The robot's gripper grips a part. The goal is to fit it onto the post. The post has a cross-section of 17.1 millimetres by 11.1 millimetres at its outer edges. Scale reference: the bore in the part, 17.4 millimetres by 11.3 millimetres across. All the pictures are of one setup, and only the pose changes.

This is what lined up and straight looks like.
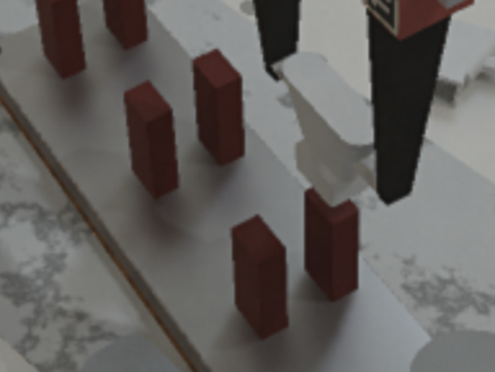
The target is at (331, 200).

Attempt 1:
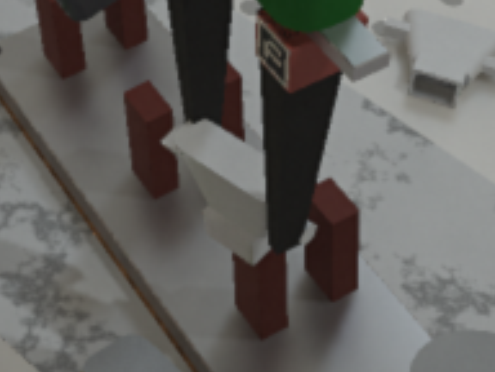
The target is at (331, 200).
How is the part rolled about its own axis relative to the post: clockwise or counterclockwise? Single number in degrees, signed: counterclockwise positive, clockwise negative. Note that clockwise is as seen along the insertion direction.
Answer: 16.7
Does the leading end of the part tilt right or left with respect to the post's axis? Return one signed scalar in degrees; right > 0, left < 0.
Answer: 3.1
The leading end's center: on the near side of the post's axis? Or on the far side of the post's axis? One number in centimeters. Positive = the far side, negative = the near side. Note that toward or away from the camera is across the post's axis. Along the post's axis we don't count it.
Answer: -1.7
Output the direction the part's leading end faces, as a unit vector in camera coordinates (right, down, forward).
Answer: [0.17, 0.71, 0.68]

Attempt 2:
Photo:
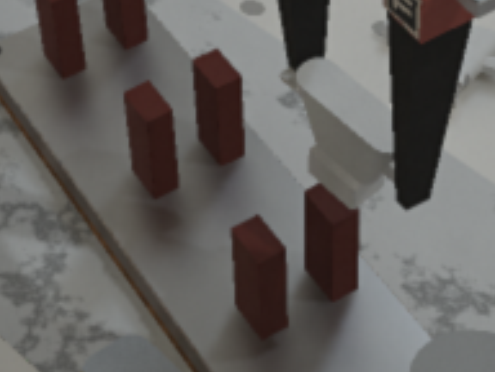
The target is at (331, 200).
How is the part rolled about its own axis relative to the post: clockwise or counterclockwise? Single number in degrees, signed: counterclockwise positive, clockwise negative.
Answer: 10.3
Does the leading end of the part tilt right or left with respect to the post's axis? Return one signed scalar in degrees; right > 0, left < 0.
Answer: -3.2
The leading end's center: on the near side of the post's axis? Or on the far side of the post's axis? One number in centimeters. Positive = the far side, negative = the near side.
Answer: -0.2
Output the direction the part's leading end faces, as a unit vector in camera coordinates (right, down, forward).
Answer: [0.07, 0.68, 0.73]

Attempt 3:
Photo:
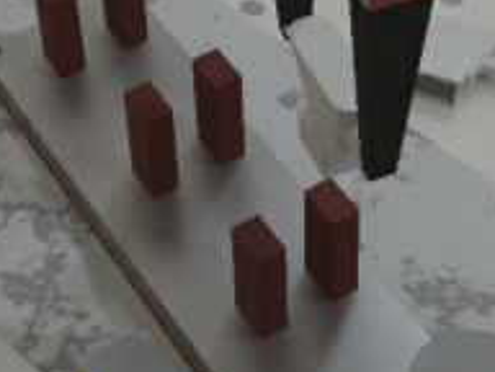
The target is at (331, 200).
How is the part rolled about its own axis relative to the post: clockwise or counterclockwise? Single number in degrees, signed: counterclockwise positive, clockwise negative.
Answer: -10.6
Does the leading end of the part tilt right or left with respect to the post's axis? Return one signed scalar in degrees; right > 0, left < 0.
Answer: 0.4
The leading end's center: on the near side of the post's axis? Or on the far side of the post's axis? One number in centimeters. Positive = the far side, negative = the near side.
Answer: -0.3
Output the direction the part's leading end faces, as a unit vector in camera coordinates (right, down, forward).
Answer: [0.12, 0.76, 0.64]

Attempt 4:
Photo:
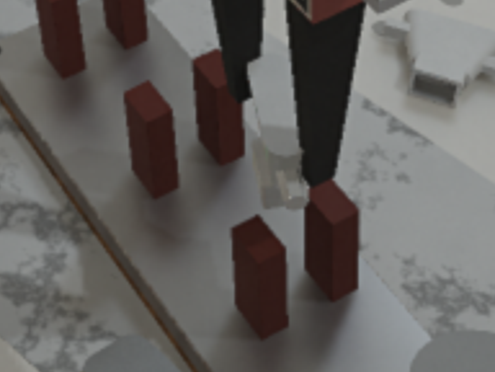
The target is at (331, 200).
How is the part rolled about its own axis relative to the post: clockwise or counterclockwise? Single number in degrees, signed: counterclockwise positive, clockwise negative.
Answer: -22.8
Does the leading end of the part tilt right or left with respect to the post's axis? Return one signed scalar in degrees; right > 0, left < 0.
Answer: -0.2
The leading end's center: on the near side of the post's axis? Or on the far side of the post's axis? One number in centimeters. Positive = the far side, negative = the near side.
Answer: 0.1
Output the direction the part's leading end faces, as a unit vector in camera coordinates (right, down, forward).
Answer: [0.11, 0.73, 0.68]
